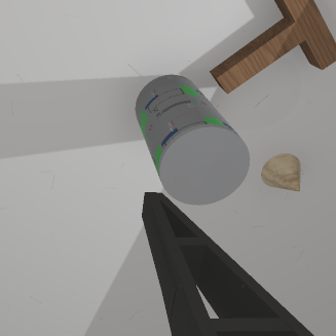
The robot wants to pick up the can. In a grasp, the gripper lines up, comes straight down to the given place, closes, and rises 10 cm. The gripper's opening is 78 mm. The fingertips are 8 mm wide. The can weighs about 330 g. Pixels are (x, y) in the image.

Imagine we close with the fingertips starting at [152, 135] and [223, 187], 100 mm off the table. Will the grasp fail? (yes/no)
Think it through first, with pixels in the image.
Way in: clear.
The fingers overlap it by 22 mm from their tips.
Width at the pads: 64 mm
Once gripped, the pads press on it about 5° from head-on.
Weight: about 330 g
Center of mass: [183, 132], 9 mm horizontally from the middle of where it's gripped
The pads can hold that.
Answer: no
